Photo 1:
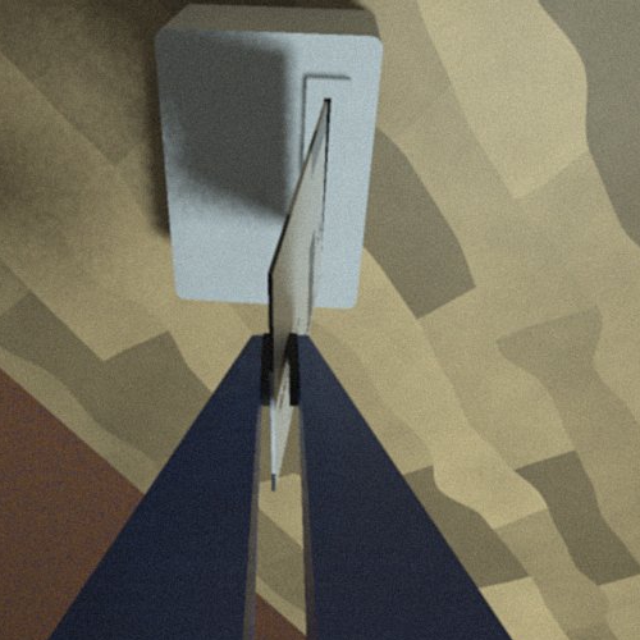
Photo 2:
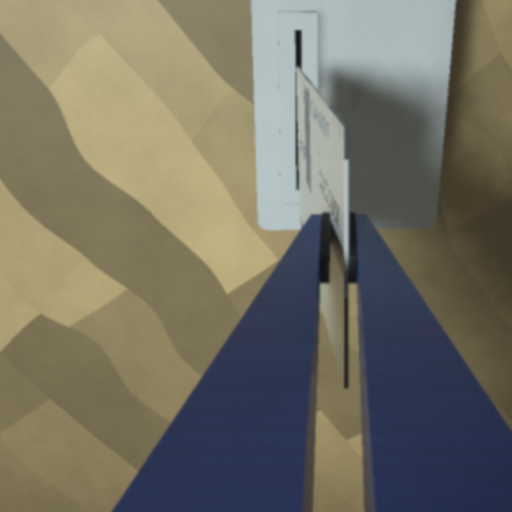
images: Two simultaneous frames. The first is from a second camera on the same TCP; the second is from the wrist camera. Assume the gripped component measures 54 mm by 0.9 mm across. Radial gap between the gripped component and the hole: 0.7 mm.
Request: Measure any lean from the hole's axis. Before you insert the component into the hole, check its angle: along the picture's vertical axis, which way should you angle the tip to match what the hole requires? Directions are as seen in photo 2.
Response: Up
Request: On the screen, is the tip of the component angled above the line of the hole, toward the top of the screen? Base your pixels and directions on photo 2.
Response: No
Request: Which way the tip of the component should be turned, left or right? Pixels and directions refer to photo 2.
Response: It should be turned to the right.
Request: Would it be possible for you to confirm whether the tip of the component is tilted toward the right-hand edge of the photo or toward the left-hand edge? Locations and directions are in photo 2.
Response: It is tilted toward the left-hand edge.
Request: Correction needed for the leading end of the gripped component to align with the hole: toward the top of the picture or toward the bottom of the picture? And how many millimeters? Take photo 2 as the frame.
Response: 7 mm up
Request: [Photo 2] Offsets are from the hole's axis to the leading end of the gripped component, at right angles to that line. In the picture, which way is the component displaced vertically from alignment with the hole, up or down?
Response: Down
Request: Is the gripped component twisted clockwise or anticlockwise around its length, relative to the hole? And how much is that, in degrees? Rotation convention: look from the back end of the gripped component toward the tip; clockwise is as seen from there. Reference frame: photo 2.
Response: 1 degree anticlockwise
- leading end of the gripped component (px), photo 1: (321, 197)
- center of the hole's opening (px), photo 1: (322, 186)
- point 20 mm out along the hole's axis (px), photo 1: (320, 211)
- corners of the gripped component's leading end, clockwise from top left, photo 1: (323, 106), (327, 107), (320, 273), (317, 273)
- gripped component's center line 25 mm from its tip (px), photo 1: (311, 239)
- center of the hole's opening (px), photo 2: (298, 113)
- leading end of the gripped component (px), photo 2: (299, 155)
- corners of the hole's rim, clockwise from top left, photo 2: (294, 29), (302, 29), (302, 189), (295, 189)
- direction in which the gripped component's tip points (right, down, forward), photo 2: [-0.16, -0.35, 0.92]
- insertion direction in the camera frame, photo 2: [-0.08, -0.39, 0.92]
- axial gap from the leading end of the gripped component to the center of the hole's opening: 26 mm
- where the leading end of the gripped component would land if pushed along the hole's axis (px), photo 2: (298, 134)
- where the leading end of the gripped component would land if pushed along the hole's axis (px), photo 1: (323, 164)
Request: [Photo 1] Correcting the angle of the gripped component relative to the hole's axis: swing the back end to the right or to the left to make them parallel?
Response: right
